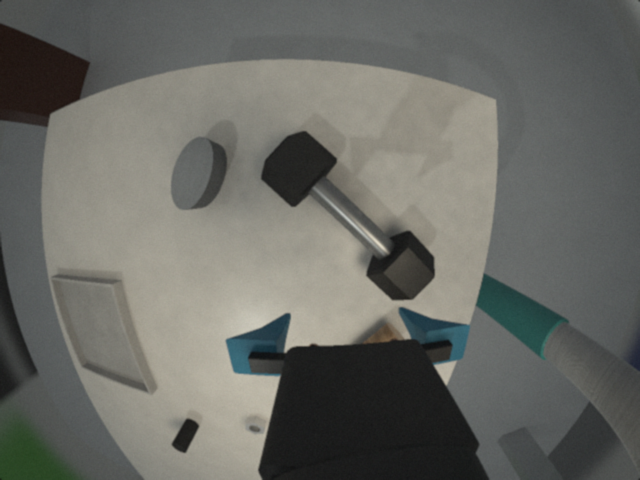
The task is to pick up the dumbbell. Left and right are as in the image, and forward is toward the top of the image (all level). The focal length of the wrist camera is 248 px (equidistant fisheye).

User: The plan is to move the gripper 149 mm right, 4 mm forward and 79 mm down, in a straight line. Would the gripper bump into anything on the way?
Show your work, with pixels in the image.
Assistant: Path of the gripper's tip: (345, 313) to (478, 267)
Height above the table: 139 mm to 61 mm
Nothing is in the way.
Answer: No

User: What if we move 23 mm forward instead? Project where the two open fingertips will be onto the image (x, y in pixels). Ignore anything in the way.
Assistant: (289, 281) and (401, 275)

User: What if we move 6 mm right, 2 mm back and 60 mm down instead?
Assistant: (306, 285) and (385, 281)

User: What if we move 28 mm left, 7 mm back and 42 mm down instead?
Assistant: (263, 298) and (349, 295)

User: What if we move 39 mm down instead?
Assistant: (297, 292) and (384, 288)
